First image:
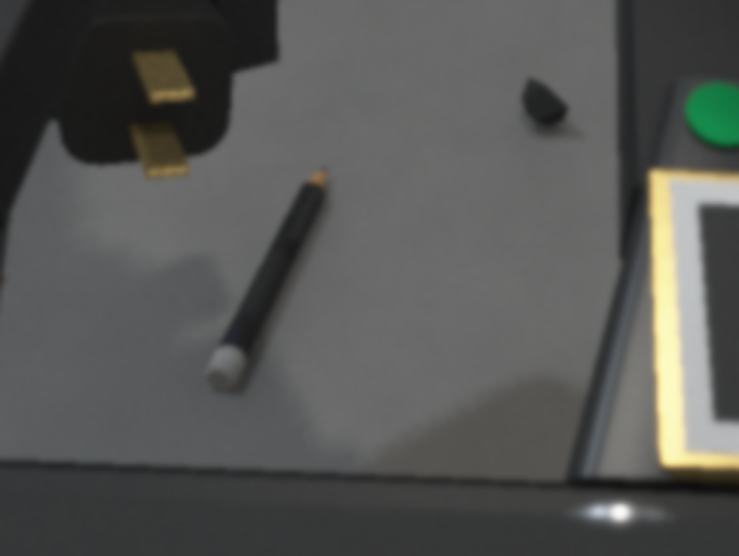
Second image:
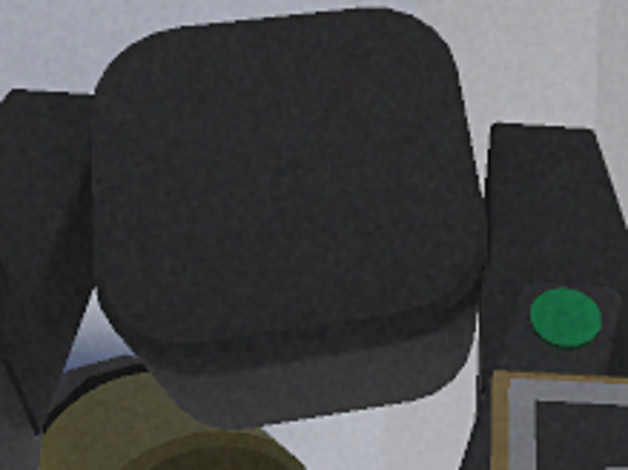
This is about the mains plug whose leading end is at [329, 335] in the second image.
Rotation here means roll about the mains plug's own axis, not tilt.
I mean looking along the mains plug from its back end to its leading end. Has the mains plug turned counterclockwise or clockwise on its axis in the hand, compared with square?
counterclockwise
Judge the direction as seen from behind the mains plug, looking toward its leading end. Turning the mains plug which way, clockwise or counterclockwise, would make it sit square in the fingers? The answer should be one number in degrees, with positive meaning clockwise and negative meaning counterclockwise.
13
